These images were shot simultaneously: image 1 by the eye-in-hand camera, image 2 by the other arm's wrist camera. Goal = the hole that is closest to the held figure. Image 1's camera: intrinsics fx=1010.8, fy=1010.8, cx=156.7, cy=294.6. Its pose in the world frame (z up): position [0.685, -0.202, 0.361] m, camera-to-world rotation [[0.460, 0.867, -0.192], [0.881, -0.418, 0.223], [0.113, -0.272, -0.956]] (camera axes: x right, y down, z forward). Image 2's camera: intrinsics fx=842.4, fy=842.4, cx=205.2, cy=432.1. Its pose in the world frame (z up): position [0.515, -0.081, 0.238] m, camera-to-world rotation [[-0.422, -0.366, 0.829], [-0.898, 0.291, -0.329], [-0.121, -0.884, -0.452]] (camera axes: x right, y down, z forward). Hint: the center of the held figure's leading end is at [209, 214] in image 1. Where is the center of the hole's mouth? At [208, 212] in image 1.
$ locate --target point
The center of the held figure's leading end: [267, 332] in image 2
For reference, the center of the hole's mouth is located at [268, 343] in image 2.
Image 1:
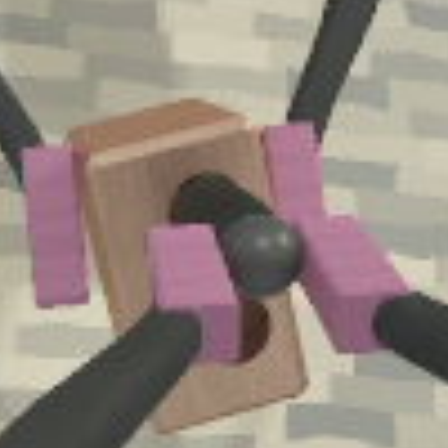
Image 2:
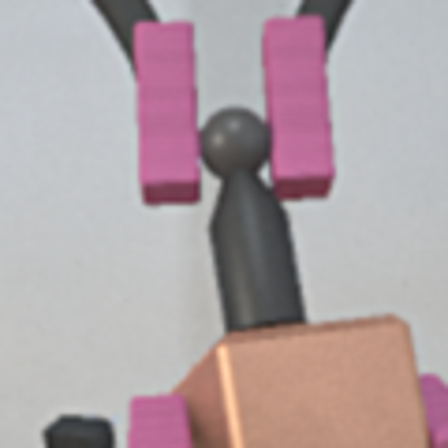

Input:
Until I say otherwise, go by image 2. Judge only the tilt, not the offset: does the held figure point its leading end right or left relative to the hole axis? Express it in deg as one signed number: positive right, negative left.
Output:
0
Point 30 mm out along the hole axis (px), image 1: [249, 246]
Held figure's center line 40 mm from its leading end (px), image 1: [270, 265]
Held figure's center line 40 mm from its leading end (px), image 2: [229, 116]
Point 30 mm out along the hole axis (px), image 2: [240, 179]
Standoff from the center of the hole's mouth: 2 mm
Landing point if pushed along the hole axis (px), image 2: [268, 343]
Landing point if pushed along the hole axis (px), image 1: [207, 212]
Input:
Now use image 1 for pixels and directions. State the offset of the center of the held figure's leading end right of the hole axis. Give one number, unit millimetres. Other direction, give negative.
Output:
0
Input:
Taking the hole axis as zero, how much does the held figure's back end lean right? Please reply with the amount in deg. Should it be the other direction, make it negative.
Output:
0
